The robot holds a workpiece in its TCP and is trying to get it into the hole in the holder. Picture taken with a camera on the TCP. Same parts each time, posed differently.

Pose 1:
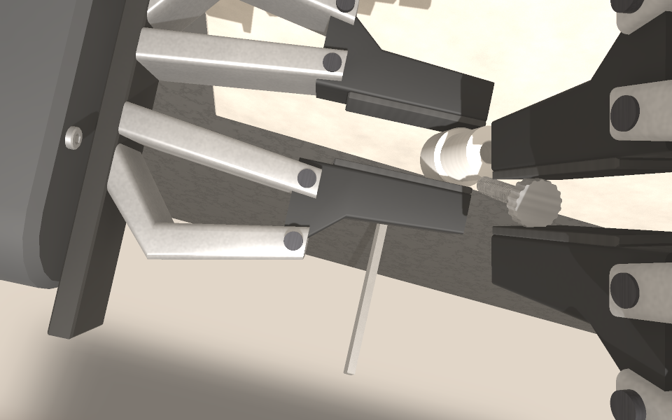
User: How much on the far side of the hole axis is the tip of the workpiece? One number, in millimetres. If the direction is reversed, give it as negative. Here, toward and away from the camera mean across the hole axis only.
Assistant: -2.8
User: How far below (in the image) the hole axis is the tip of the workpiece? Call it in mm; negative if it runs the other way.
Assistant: +7.1
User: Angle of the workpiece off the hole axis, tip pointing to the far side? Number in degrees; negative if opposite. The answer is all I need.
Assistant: +2
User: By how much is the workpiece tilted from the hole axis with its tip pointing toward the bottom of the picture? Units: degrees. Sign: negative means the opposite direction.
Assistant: -11

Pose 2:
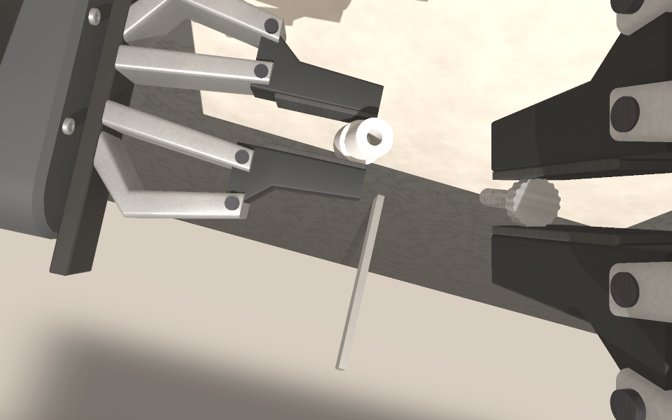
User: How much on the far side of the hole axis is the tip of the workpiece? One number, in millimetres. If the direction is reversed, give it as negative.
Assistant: +6.5
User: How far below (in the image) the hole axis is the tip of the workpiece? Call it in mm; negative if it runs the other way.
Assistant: +20.6
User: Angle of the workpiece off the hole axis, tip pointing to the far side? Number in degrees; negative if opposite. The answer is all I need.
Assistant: +5
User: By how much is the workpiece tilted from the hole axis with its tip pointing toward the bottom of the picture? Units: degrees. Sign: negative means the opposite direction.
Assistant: -3

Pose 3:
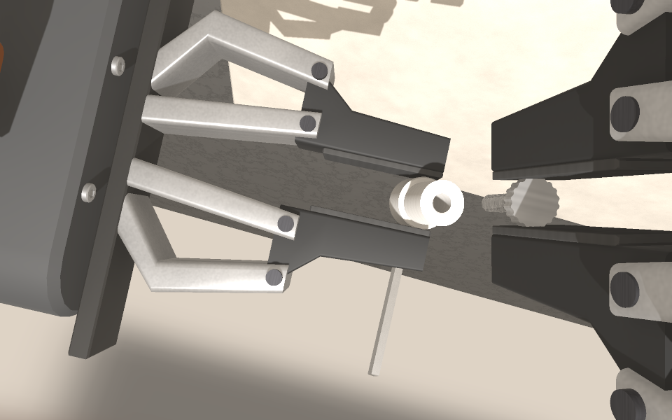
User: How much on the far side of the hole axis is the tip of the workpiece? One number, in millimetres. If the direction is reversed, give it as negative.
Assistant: +3.2
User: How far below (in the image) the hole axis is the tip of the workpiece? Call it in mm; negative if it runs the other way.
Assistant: +0.1
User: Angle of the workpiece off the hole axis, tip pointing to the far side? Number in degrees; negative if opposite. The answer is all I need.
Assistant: +4
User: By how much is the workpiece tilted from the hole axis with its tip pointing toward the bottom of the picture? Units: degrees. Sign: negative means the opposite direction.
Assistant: 0

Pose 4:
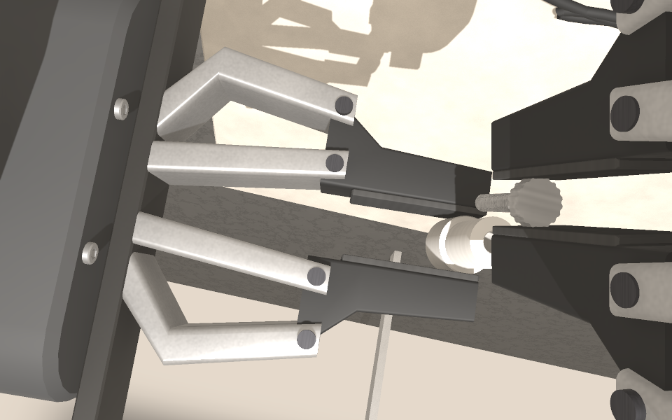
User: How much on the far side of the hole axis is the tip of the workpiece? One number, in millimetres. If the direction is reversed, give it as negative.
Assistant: -3.1
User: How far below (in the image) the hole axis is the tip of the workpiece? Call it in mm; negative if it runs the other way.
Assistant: -9.3
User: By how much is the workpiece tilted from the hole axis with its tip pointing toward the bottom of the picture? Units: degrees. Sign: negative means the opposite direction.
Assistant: -6

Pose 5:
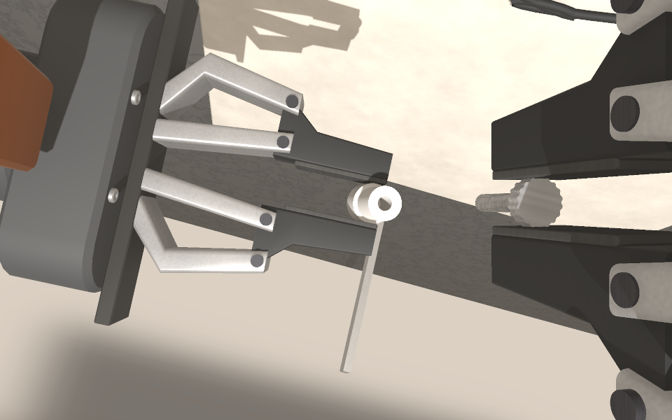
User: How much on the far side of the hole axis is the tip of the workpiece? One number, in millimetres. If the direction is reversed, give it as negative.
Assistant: 0.0
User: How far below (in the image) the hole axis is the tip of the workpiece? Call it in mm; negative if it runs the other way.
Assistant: 0.0
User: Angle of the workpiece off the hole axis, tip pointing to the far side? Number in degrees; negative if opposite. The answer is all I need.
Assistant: 0
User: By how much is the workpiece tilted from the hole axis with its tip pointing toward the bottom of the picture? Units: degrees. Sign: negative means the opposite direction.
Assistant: 0

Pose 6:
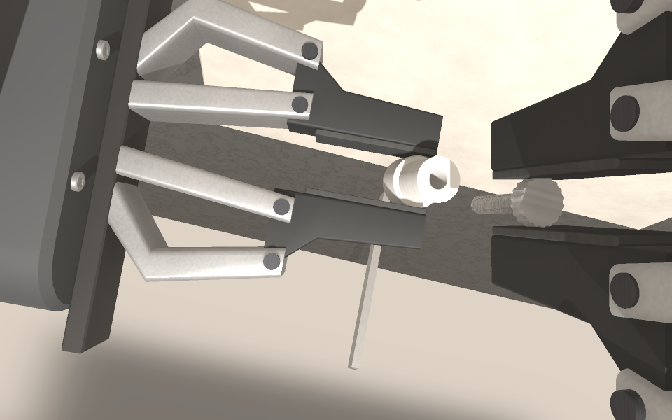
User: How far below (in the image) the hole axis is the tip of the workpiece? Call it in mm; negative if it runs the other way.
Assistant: +6.6
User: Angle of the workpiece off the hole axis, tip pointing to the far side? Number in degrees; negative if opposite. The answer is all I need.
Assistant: -4
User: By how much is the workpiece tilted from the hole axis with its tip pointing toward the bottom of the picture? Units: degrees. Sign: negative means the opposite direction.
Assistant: +1

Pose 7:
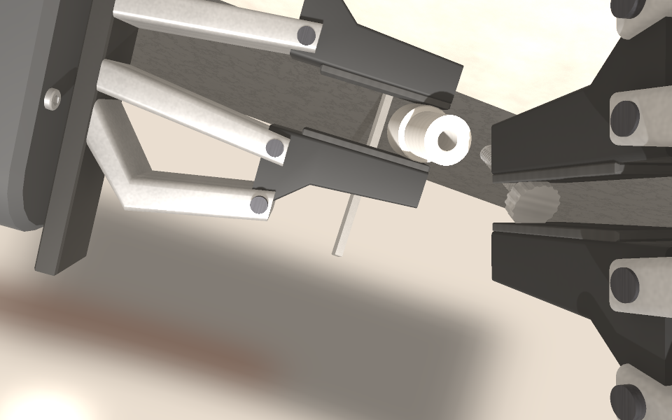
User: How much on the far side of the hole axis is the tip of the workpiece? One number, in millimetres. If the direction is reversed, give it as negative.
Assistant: +4.2
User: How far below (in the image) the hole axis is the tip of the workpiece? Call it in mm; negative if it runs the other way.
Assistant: +0.2
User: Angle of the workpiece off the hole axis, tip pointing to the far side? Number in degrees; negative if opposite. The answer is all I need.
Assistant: -5
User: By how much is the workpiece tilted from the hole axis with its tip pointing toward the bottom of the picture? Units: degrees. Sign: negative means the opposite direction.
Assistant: -20

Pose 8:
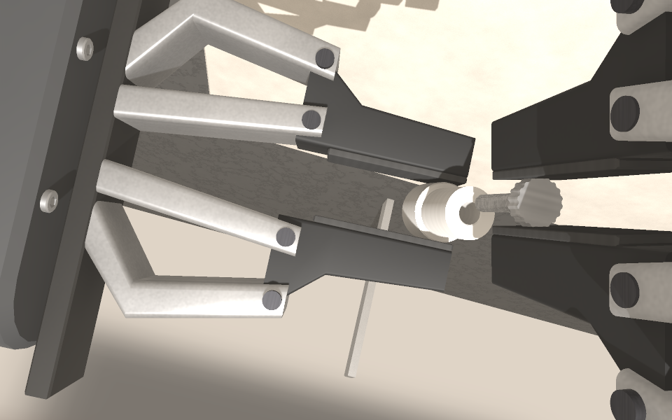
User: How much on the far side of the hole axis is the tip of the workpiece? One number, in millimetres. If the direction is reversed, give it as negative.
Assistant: +2.9
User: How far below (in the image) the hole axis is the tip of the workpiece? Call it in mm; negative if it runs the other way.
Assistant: -2.3
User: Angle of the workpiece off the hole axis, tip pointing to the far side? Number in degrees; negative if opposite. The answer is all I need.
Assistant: 0
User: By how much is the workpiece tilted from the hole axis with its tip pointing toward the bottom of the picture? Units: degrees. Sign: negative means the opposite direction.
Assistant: 0
